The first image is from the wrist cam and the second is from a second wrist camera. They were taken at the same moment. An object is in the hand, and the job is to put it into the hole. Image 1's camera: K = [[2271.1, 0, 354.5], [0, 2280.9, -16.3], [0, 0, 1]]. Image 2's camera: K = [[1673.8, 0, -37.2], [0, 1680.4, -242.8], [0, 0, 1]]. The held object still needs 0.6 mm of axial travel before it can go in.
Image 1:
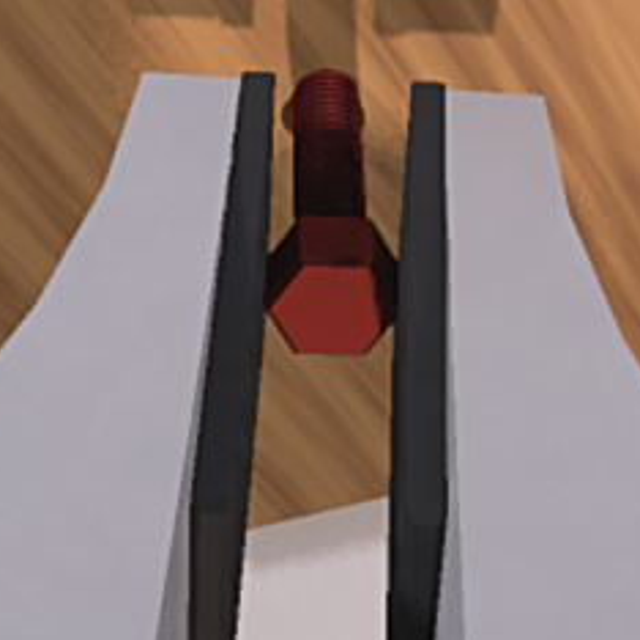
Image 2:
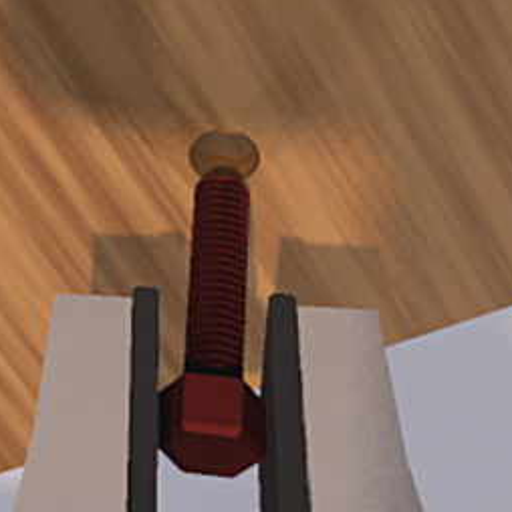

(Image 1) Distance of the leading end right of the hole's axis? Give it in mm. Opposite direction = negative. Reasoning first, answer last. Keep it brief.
Leading end at (325, 96), hole at (323, 117)
Gap along the axis ≈ 0.6 mm
Pushed straight in, it lands at (326, 88)
Its miss has a component of 1.6 px right
Scale that way ≈ 17.45 px/mm
Offset = 1.6 / 17.45 = 0.1 mm
Answer: 0.1

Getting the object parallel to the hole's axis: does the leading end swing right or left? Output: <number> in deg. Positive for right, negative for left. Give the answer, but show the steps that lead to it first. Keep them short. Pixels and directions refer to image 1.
Leading end at (325, 96)
10 mm back along its center line: (329, 201)
If it were straight, that would be at (317, 235)
The difference has a component of 10.4 px right
At about 18.77 px/mm, that's 10.4 / 18.77 = 0.6 mm
Its tail end leans asin(0.6 / 10) = 3° that way, so its leading end points left
Answer: 3

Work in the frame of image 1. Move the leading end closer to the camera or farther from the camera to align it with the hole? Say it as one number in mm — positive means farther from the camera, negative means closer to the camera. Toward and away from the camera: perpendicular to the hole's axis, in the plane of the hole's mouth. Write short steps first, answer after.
Image 1: leading end at (325, 96), hole at (323, 117)
Image 2: leading end at (221, 190), hole at (224, 157)
Let g be the gap along the axis, d the offset away from image 1's camera, and s the offset to the right in image 1
s ≈ 0.1 mm
In image 1 it looks -1.2 mm out along the axis: 0.75 g + 0.67 d = -1.2
In image 2 it looks 2.3 mm out along the axis: 0.65 g - 0.76 d - 0.06 s = 2.3
Solving: g = 0.6 mm, d = -2.5 mm
Answer: 2.5

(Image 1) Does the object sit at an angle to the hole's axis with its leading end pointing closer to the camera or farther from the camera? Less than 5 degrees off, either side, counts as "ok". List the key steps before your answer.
If it were straight, the object would be seen about 48° from end-on
It's seen about 33° from end-on
Its tail end leans 48 - 33 = 15° closer to the camera, so its leading end points farther from the camera
Answer: farther
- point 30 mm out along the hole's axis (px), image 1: (292, 582)
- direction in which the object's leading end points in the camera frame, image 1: [-0.03, -0.51, 0.86]
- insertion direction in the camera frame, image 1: [0.04, -0.70, 0.71]
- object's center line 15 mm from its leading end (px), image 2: (212, 391)
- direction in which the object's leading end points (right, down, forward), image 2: [0.15, -0.66, 0.73]
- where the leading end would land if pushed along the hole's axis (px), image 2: (221, 184)

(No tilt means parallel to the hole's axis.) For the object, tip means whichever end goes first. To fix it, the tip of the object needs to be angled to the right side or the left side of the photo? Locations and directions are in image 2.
It needs to be angled to the left side.
